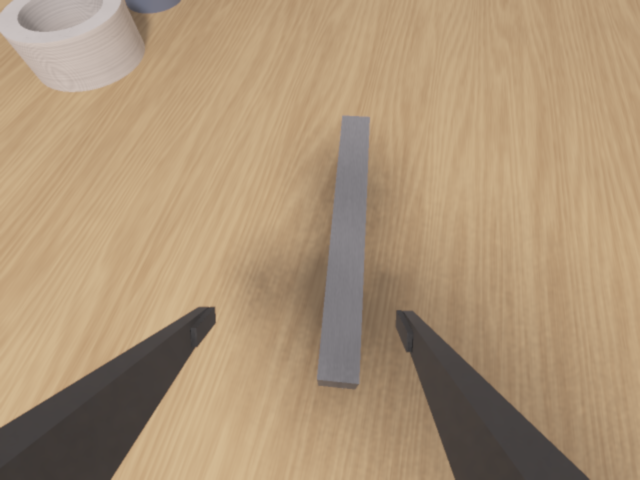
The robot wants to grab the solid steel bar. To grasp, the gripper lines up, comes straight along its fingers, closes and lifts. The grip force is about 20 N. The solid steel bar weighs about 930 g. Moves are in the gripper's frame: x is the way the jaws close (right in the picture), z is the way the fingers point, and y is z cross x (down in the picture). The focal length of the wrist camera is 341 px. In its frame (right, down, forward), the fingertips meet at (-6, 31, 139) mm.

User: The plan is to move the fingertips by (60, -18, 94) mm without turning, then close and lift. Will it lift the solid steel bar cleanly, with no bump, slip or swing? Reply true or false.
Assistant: false

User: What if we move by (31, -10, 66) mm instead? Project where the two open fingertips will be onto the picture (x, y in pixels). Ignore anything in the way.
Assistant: (305, 253) and (429, 255)

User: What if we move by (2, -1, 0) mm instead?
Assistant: (221, 312) and (401, 316)

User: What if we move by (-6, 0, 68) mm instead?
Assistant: (242, 268) and (363, 270)

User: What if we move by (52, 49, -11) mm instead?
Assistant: (342, 442) and (528, 448)
